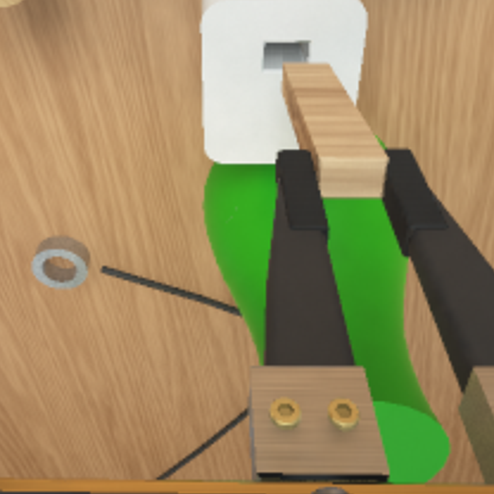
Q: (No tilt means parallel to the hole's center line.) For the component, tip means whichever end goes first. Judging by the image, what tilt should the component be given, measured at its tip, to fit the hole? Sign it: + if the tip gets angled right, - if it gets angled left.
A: 3°
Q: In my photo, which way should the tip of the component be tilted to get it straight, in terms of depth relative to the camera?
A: Toward the camera
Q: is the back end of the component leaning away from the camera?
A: no
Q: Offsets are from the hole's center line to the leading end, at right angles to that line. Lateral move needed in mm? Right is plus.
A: -4.2 mm
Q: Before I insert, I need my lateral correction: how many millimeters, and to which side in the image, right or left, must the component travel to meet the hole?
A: 4.2 mm, left
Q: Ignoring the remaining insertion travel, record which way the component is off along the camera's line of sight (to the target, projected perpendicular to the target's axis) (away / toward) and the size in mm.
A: Away, 4.5 mm
